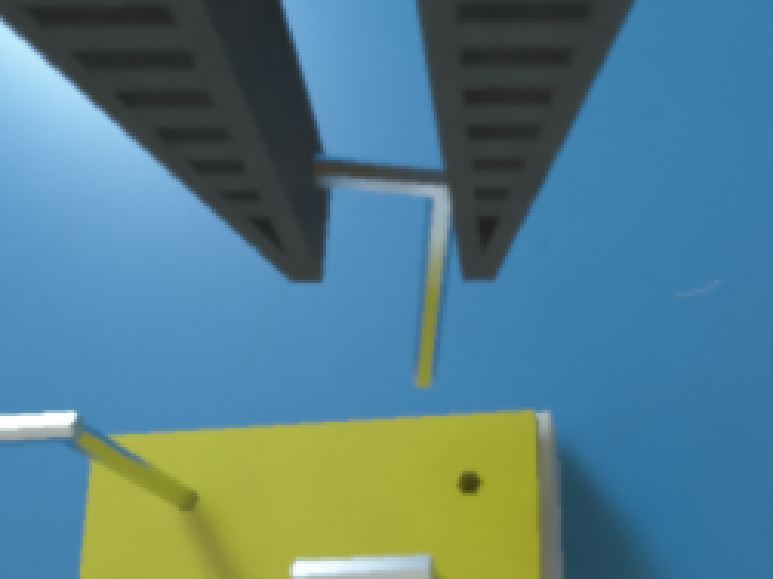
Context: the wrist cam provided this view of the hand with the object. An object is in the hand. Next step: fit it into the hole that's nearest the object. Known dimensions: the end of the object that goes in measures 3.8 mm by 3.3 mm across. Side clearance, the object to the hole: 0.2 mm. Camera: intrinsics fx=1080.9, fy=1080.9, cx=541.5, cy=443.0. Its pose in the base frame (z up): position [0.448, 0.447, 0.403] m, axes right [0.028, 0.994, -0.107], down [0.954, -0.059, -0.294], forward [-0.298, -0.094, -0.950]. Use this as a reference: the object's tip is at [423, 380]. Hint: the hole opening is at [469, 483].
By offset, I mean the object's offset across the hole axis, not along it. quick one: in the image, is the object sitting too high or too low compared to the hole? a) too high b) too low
a

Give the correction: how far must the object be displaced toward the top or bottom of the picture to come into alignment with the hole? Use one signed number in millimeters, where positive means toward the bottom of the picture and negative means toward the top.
+13 mm

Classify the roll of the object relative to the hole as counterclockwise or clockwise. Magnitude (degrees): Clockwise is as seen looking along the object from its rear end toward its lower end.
Can't tell exactly from this view: probably between 23.0 degrees clockwise and 9.0 degrees counterclockwise. A closer look or another angle would help.

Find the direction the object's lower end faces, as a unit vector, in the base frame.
[0.22, -0.26, -0.94]

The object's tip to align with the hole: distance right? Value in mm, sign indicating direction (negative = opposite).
5

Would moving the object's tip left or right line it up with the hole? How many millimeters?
Right, 5 mm

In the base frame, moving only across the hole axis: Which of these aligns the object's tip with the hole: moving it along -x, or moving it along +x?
+x

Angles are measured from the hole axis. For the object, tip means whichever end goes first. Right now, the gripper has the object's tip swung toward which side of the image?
Left

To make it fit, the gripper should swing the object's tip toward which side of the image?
Right

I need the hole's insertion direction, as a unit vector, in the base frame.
[0.00, 0.00, -1.00]

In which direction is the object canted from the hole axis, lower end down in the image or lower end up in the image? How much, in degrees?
Down, 13.0 degrees

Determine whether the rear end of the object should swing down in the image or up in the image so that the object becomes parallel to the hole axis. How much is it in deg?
Down, 13.0 degrees

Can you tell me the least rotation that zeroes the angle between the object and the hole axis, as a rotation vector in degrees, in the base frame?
[15, 13, 0]

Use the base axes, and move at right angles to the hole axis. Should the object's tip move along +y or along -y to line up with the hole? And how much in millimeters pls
+y, 4 mm
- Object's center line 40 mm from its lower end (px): [441, 199]
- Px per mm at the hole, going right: 6.1
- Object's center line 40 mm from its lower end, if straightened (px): [352, 261]
